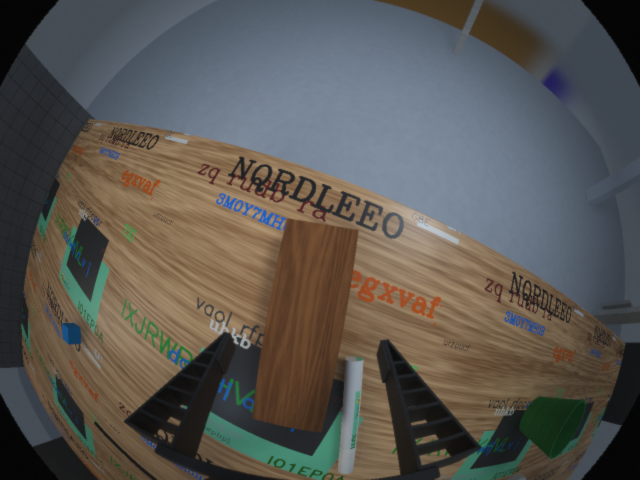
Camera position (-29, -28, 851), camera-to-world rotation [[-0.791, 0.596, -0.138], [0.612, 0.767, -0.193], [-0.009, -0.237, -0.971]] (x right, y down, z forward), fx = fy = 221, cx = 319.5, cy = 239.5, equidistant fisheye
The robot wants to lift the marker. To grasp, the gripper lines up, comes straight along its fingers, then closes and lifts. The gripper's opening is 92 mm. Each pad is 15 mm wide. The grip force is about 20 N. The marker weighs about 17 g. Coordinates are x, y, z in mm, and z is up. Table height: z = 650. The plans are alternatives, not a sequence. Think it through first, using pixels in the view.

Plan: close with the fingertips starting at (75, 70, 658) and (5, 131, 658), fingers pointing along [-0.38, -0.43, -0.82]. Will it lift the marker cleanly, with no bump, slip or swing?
Open fingertips: (298, 431) and (392, 430)
Their height above the table: 8 mm
Way in: clear.
The fingers overlap it by 14 mm from their tips.
Width at the pads: 15 mm
Once gripped, the pads press on it head-on.
Weight: about 17 g
Center of mass: (350, 423)
The pads can hold that.
Answer: Yes.

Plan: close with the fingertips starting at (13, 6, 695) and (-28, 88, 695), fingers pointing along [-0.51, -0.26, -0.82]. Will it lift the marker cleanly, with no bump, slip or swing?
Open fingertips: (303, 364) and (411, 402)
Their height above the table: 45 mm
Way in: clear.
Between the pads: nothing. They close 44 mm to the side of it.
Answer: No.
